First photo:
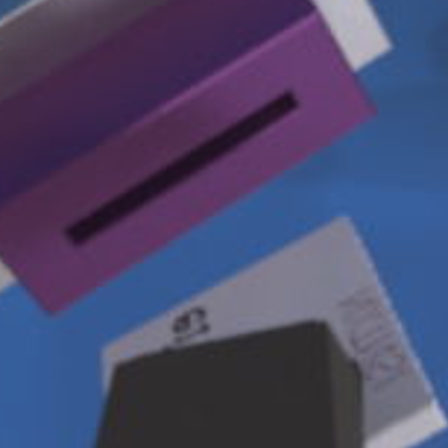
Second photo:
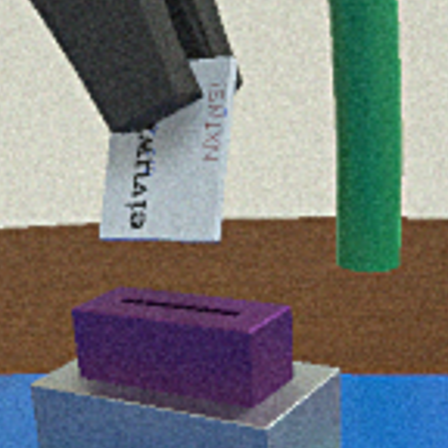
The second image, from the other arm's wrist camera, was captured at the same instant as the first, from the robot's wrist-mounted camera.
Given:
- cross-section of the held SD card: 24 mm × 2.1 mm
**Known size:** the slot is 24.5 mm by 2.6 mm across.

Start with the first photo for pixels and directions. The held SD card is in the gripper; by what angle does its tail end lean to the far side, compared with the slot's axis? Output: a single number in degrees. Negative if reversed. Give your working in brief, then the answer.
If it were straight, the held SD card would be seen about 47° from end-on
It's seen about 26° from end-on
Its tail end leans 47 - 26 = 21° to the near side, so its leading end points to the far side
Answer: -21
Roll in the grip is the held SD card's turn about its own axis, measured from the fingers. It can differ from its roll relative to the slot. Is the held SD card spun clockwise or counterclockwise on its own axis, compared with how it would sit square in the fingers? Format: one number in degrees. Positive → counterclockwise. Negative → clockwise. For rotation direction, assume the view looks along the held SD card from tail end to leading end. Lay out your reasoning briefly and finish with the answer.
Across its leading end, its midline runs from [108, 356] to [350, 223]
Square in the fingers, that would run from [107, 355] to [351, 224]
So it's rolled about 1° counterclockwise
Answer: +1
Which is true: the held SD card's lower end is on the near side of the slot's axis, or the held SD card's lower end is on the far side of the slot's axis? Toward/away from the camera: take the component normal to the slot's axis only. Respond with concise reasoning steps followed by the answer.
The first photo: leading end at [229, 289], slot at [183, 169]
The second photo: leading end at [156, 240], slot at [178, 305]
Let g be the gap along the axis, d the offset away from the first photo's camera, and s the offset to the right in the first photo
s ≈ -0.9 mm
In the first photo it looks 11.1 mm out along the axis: 0.68 g + 0.74 d = 11.1
In the second photo it looks 11.6 mm out along the axis: 0.96 g - 0.22 d - 0.19 s = 11.6
Solving: g = 12.7 mm, d = 3.4 mm
Answer: far side
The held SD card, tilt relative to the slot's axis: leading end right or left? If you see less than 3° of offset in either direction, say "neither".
right
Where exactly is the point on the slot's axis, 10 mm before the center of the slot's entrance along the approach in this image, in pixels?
[217, 240]
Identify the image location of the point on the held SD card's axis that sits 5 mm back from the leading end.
[236, 316]
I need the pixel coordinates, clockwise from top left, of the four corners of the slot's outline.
[63, 232], [289, 91], [300, 109], [76, 248]
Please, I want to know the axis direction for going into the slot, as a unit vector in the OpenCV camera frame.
[-0.35, -0.47, 0.81]
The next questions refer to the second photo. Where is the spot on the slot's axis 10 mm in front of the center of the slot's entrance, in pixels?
[174, 251]
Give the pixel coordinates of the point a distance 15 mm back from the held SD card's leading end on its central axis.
[165, 155]
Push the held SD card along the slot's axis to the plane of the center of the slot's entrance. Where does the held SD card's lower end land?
[162, 310]
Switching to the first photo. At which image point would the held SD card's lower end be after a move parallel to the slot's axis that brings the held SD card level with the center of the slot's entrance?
[186, 198]
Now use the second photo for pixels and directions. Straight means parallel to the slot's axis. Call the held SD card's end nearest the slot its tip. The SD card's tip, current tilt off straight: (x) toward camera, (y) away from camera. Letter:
x
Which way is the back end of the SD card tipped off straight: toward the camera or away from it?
The back end is tipped away from the camera.
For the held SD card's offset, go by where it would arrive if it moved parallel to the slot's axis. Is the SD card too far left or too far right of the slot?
left
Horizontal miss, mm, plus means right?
-2.9 mm
